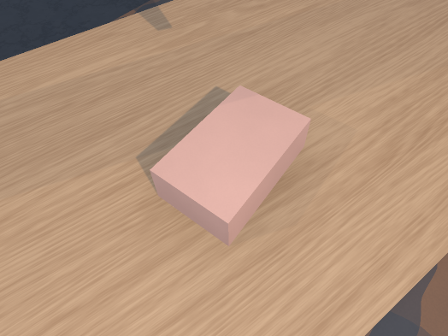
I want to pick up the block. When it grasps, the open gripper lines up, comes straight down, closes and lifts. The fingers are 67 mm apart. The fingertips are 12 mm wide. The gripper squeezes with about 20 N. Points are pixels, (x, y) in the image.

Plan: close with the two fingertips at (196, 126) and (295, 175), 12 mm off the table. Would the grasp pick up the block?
Yes
